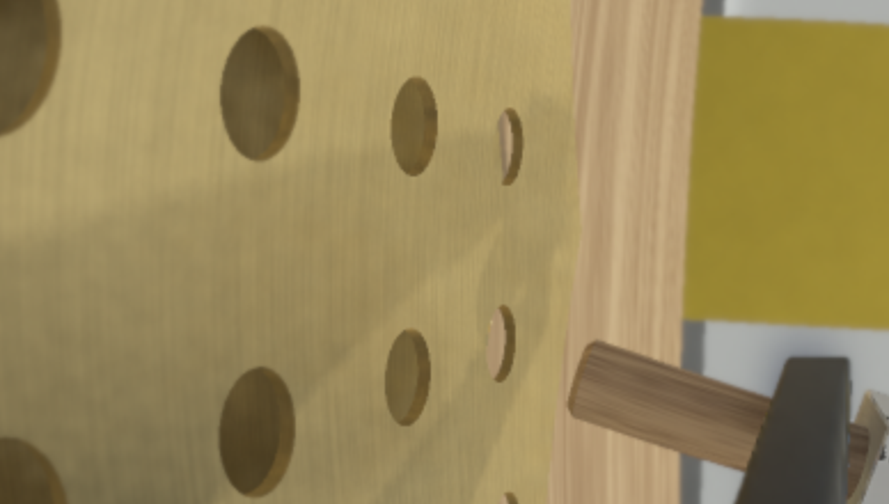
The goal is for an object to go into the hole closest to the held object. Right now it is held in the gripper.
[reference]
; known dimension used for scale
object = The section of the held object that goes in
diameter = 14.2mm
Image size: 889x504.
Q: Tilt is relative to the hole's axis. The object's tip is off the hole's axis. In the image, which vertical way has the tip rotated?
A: Up
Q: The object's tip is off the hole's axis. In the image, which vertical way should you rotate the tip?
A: Down
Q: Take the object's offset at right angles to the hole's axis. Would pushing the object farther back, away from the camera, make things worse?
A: No
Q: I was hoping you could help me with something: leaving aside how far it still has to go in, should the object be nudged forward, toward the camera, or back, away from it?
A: back
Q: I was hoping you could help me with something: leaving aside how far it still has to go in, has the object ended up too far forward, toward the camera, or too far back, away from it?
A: forward
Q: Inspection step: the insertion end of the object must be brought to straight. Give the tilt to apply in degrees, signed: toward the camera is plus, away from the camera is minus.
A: -13°
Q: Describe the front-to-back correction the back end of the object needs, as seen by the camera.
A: Leaning toward the camera
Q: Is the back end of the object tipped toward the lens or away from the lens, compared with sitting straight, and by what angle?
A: Away from the lens, 13°
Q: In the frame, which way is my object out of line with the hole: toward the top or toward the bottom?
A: bottom
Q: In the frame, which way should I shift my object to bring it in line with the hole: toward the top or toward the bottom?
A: top
